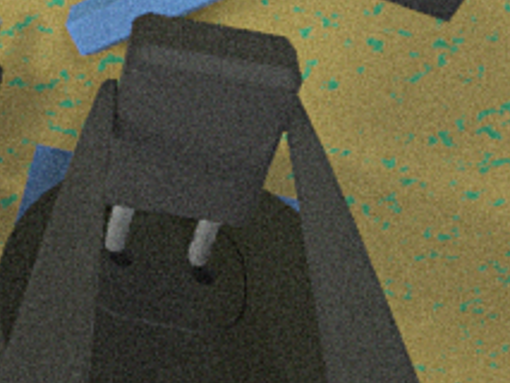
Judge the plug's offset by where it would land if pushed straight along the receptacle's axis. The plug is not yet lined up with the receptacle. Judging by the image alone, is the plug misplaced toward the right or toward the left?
Toward the left
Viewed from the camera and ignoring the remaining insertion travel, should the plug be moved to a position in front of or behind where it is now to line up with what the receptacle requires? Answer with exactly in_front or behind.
in_front
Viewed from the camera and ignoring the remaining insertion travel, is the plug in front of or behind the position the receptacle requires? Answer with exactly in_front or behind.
behind
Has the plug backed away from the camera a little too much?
Yes
